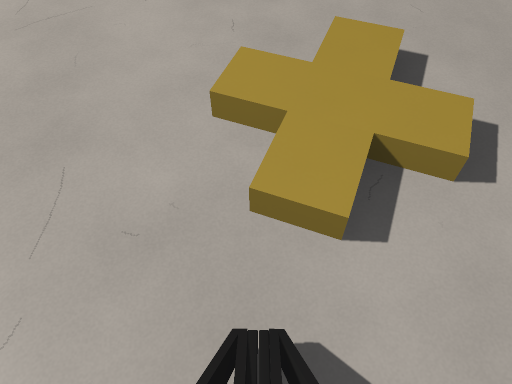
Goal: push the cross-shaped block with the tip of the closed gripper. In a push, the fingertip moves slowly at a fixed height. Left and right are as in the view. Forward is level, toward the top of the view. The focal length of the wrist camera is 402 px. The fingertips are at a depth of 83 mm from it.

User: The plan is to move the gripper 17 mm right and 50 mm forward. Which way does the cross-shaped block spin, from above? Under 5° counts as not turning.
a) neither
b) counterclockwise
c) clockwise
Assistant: a
